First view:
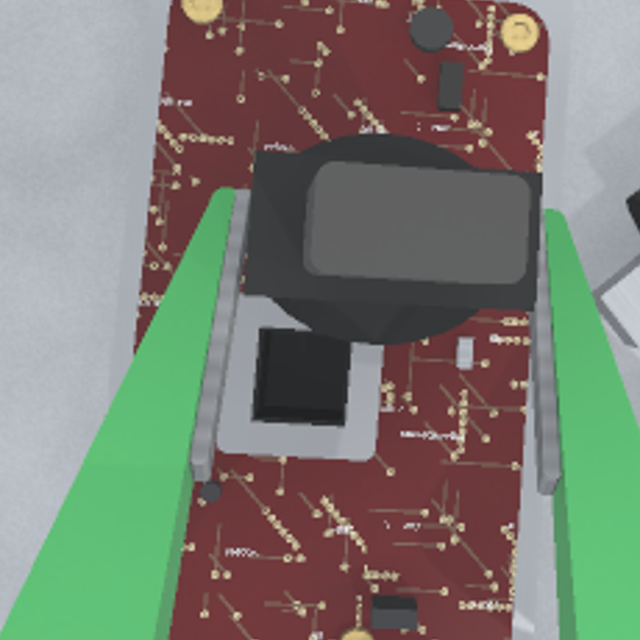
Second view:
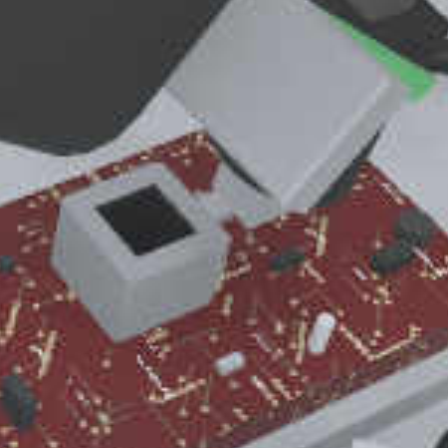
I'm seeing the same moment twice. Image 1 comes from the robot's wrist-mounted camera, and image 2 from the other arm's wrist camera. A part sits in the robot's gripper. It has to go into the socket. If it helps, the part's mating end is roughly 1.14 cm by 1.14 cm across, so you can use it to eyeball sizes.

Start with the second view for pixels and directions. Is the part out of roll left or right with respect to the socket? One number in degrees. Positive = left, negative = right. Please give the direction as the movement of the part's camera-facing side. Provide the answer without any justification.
-1
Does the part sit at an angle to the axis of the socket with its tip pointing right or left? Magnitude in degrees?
4° left
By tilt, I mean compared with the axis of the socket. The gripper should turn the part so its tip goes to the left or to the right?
So the tip goes to the right.
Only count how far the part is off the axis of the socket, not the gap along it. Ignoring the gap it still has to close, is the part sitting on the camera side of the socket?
No
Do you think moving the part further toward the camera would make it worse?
No
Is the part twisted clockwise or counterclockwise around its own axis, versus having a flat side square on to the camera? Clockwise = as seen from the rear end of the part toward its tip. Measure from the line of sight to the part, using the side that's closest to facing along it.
clockwise
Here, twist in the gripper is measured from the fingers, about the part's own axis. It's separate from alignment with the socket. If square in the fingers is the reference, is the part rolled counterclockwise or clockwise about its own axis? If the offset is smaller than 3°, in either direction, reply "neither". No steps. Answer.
neither
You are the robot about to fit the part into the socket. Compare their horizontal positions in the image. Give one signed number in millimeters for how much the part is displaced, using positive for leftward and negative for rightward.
-17.7 mm
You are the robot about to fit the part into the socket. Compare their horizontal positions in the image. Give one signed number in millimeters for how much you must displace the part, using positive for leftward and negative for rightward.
+17.7 mm
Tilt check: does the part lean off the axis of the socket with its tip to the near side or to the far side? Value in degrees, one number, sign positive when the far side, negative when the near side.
3
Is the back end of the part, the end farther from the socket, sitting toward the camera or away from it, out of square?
Toward the camera
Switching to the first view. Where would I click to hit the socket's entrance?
[302, 376]
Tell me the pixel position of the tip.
[354, 247]
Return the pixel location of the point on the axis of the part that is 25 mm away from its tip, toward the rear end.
[370, 242]
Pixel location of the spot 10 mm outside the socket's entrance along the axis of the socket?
[298, 382]
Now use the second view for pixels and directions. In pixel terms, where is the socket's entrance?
[145, 219]
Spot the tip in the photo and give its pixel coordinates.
[253, 199]
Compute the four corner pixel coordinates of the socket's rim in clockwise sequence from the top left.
[98, 208], [153, 186], [193, 231], [137, 254]
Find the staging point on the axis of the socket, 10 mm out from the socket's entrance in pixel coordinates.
[155, 181]
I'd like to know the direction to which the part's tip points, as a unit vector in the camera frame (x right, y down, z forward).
[-0.09, 0.61, 0.79]
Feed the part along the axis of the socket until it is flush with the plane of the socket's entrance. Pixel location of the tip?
[250, 207]
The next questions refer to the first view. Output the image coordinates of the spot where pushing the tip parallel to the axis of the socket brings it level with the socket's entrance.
[354, 248]
